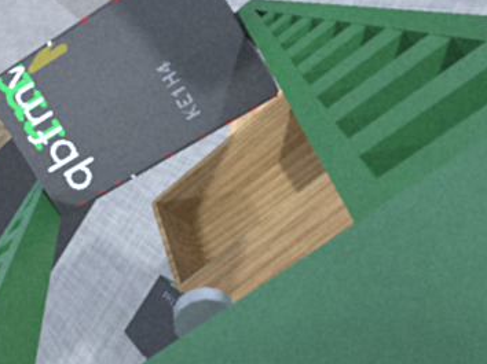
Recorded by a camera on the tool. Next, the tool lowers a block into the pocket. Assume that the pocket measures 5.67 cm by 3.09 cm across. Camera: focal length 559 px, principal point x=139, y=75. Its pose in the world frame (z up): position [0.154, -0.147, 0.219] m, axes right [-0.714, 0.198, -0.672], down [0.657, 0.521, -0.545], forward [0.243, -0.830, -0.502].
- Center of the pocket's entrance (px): x=240, y=181
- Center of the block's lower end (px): x=175, y=142
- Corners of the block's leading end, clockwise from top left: x=98, y=177, x=270, y=77, x=277, y=96, x=68, y=216
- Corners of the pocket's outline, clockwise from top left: x=155, y=202, x=295, y=86, x=349, y=153, x=181, y=283
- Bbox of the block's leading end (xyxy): [68, 77, 277, 216]
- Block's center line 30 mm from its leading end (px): x=108, y=37
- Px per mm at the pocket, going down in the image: 3.6
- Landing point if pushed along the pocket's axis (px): x=250, y=199
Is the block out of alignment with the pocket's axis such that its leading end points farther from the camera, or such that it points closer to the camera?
Closer
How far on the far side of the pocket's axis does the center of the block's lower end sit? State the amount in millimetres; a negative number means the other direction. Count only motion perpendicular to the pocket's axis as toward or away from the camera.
-7
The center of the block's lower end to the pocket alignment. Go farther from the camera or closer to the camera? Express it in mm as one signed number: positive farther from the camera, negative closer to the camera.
+7
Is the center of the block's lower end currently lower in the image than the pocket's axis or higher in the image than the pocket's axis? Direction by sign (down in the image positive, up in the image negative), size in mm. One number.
+2
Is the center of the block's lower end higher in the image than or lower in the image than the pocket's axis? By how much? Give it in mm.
Lower, 2 mm
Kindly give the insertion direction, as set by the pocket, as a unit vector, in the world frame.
[0.00, 0.00, -1.00]
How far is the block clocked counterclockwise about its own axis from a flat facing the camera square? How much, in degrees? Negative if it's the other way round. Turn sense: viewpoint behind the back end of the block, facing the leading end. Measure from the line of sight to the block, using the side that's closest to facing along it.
-13
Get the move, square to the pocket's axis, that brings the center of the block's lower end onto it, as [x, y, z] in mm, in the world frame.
[0.1, -7.5, 0.0]
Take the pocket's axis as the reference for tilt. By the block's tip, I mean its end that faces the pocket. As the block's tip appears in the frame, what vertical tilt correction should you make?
Tip tilted up
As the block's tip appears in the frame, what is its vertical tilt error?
Tip tilted down
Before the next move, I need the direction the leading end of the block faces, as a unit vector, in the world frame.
[0.18, 0.53, -0.83]
